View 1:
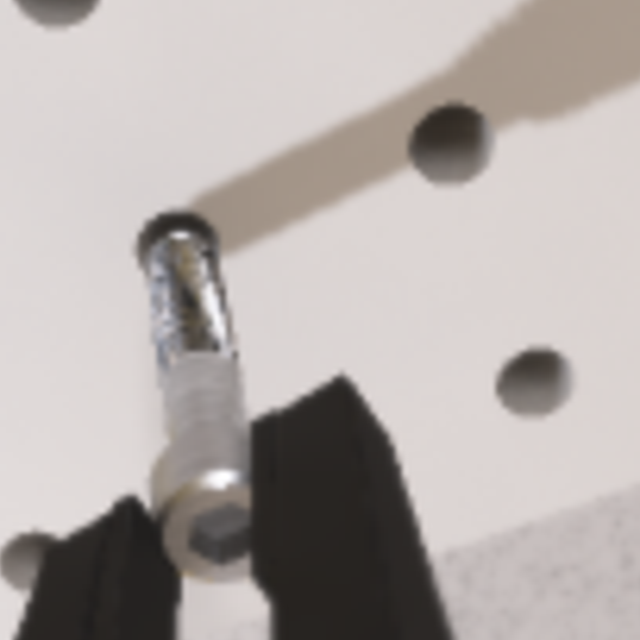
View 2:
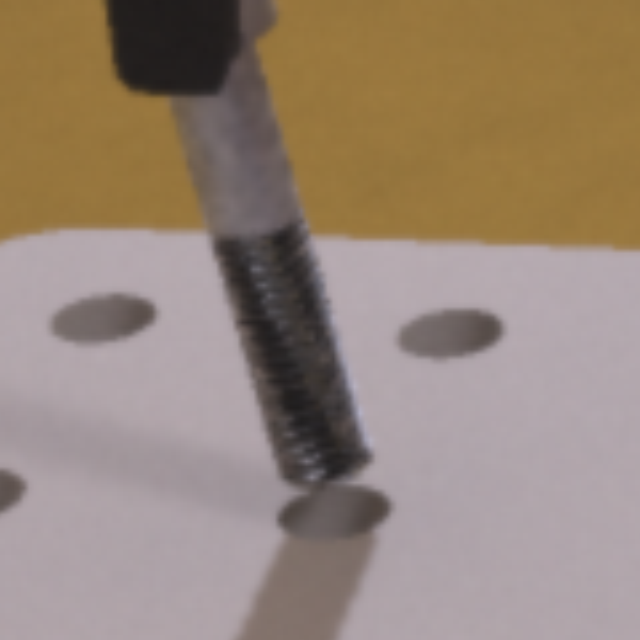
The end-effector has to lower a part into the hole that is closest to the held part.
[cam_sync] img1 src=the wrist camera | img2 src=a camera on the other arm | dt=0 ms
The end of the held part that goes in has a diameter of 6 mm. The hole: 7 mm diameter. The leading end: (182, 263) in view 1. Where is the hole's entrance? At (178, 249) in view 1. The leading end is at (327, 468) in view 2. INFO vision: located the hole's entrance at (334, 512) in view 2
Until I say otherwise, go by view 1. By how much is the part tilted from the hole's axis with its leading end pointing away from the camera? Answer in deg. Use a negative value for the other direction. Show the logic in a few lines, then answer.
If it were straight, the part would be seen about 25° from end-on
It's seen about 30° from end-on
Its rear end leans 30 - 25 = 5° away from the camera, so its leading end points towards the camera
Answer: -5
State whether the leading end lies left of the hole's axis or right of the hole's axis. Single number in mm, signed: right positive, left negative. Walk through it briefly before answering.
Leading end at (182, 263), hole at (178, 249)
Gap along the axis ≈ 3.3 mm
Pushed straight in, it lands at (181, 246)
Its miss has a component of 3.3 px right
Scale that way ≈ 12.26 px/mm
Offset = 3.3 / 12.26 = 0.3 mm
Answer: 0.3
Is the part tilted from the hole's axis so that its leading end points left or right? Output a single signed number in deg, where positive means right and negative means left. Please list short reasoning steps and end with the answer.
Leading end at (182, 263)
30 mm back along its center line: (218, 490)
If it were straight, that would be at (191, 460)
The difference has a component of 26.2 px right
At about 15.1 px/mm, that's 26.2 / 15.1 = 1.7 mm
Its rear end leans asin(1.7 / 30) = 3° that way, so its leading end points left
Answer: -3
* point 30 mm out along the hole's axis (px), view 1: (186, 438)
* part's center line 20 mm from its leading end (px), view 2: (241, 172)
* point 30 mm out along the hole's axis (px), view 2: (257, 60)
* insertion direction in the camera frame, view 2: [0.04, 0.82, 0.58]
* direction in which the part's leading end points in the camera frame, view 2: [0.14, 0.80, 0.58]
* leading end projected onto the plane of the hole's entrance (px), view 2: (335, 515)
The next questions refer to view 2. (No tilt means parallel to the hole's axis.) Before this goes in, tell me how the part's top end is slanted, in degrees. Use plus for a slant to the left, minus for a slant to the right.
+6°
